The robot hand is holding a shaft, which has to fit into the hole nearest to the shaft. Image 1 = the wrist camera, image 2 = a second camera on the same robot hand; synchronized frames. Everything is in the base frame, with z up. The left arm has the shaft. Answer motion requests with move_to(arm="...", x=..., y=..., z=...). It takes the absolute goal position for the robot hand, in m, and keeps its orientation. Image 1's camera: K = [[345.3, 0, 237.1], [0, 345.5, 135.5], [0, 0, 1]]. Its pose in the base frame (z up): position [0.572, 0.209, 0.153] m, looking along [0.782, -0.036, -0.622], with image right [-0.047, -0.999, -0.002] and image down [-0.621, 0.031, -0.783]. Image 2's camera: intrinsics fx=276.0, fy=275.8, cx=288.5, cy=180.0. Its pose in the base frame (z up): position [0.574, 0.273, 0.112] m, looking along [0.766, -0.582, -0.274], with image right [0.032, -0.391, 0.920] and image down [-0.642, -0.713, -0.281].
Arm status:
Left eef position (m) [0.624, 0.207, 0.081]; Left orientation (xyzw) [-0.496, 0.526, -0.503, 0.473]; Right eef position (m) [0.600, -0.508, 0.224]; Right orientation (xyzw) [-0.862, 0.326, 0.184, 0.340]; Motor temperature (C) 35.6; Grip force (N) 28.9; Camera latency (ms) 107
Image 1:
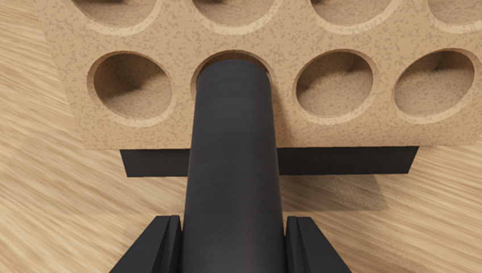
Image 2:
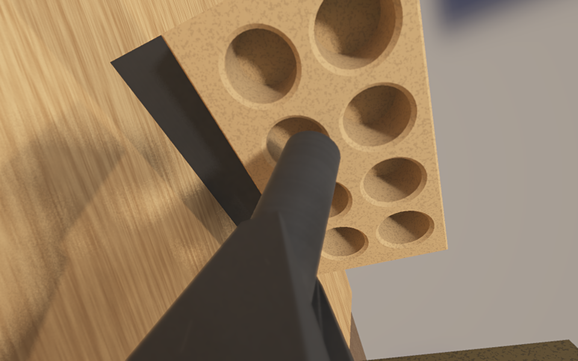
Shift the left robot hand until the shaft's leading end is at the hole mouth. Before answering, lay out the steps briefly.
Now at [0.624, 0.207, 0.081]
Move by [0.012, -0.001, -0.008]
x: 0.624 + 0.012 = 0.636
y: 0.207 - 0.001 = 0.206
z: 0.081 - 0.008 = 0.073
Answer: move_to(arm="left", x=0.636, y=0.206, z=0.073)
